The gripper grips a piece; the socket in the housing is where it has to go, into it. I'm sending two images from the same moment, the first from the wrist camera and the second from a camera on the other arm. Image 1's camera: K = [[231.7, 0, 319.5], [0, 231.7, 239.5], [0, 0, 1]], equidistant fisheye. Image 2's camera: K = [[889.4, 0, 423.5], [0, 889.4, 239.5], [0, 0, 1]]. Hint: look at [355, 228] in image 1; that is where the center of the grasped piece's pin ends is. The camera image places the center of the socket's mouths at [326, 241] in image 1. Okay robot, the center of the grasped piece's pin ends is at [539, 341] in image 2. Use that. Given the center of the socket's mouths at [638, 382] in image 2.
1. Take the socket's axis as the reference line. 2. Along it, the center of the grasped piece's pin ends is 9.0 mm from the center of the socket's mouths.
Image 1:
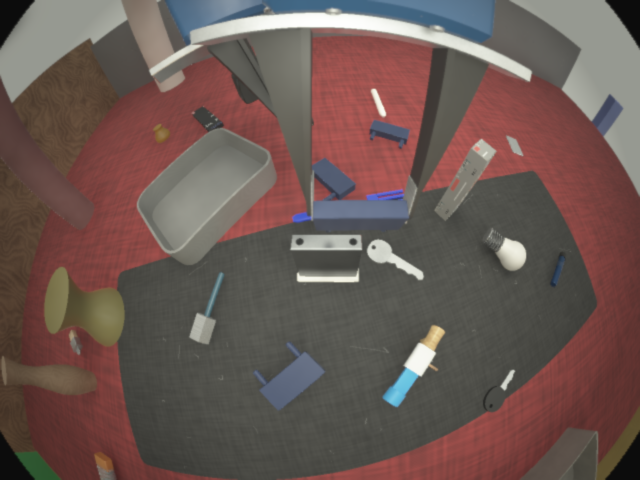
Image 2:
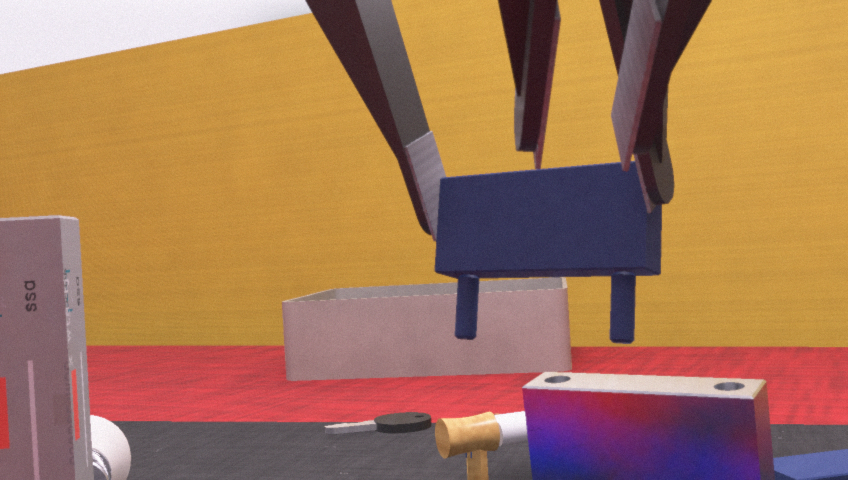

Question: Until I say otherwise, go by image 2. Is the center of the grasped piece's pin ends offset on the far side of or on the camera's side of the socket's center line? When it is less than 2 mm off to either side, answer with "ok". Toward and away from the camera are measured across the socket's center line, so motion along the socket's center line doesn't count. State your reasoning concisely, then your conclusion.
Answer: Image 2: leading end at [539, 341], socket at [638, 382]
Image 1: leading end at [355, 228], socket at [326, 241]
Let g be the gap along the axis, d the offset away from image 2's camera, and s the offset to the right in image 2
s ≈ -18.4 mm
In image 2 it looks 9.5 mm out along the axis: 0.96 g + 0.28 d + 0.01 s = 9.5
In image 1 it looks 6.8 mm out along the axis: 0.53 g - 0.8 d - 0.28 s = 6.8
Solving: g = 9.0 mm, d = 3.9 mm
Answer: Far side

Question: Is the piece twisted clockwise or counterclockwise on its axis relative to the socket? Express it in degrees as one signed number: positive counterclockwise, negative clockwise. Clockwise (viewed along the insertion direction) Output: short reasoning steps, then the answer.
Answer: Across its leading end, its midline runs from [456, 338] to [633, 343]
Matched to the socket, that would run from [456, 338] to [632, 343]
So it's rolled about 1° counterclockwise
Answer: 1

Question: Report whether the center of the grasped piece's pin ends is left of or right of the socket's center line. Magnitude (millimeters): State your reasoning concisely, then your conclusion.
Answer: Leading end at [539, 341], socket at [638, 382]
Gap along the axis ≈ 9.0 mm
Pushed straight in, it lands at [544, 384]
Its miss has a component of 93.8 px left
Scale that way ≈ 5.1 px/mm
Offset = 93.8 / 5.1 = 18.4 mm
Answer: 18.4 mm left

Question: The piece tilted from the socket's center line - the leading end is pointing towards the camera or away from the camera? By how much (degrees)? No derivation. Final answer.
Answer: 17 degrees towards

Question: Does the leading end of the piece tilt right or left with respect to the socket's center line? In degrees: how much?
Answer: 8 degrees left

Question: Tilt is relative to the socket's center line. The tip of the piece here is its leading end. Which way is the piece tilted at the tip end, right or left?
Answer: Left

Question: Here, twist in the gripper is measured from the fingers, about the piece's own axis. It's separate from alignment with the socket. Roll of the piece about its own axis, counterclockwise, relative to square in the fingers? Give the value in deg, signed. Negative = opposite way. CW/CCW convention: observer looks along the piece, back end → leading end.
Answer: 1
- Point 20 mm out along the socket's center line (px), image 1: [325, 223]
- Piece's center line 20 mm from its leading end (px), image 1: [358, 218]
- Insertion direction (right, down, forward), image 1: [0.05, 0.53, 0.84]
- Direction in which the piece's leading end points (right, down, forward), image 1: [0.07, 0.23, 0.97]
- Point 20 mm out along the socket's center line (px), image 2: [628, 282]
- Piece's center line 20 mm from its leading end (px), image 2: [543, 243]
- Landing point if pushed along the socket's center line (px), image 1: [354, 236]

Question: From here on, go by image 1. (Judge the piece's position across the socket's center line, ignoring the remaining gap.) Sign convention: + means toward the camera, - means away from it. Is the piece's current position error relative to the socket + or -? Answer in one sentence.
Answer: The error is -.

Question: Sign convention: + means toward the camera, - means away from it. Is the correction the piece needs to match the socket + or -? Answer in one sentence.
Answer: The correction is +.
